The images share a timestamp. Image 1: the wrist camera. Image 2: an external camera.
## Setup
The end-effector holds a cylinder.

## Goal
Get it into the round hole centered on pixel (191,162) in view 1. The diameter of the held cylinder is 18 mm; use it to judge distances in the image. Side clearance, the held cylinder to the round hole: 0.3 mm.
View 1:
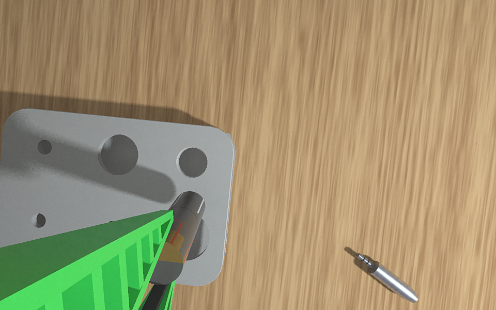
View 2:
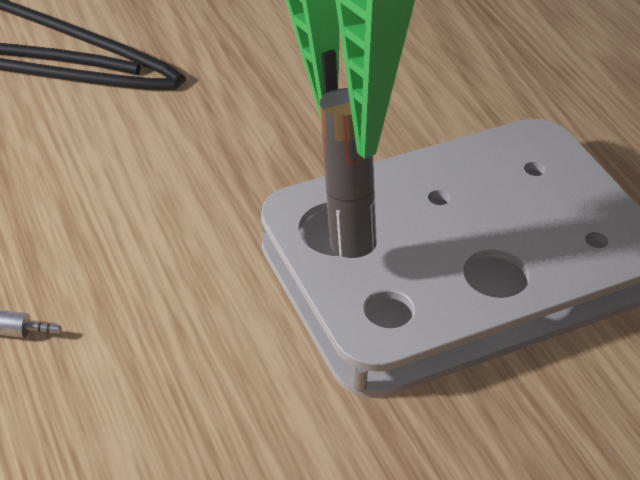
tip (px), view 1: (189, 206)
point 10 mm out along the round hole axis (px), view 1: (188, 163)
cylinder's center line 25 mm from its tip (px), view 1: (180, 222)
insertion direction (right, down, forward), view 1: [0.02, -0.03, 1.00]
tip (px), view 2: (353, 243)
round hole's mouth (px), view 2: (389, 308)
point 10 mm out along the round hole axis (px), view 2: (391, 290)
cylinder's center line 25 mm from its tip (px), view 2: (350, 190)
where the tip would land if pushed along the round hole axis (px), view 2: (351, 268)
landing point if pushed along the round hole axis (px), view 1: (194, 201)

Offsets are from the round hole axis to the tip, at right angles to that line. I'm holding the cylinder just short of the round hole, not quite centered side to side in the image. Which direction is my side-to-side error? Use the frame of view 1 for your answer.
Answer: Rightward.

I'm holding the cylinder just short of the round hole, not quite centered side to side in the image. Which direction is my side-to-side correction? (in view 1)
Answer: Leftward.

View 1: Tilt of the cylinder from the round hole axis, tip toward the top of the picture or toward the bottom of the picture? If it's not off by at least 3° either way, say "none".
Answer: up

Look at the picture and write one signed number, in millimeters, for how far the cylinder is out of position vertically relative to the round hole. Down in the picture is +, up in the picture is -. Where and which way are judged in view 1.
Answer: +24.9 mm

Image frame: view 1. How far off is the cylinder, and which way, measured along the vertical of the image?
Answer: 24.9 mm toward the bottom

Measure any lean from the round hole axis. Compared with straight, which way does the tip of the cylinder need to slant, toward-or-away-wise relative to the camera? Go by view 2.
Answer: Away from the camera

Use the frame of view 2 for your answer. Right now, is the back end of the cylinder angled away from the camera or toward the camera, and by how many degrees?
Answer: Away from the camera, 6 degrees
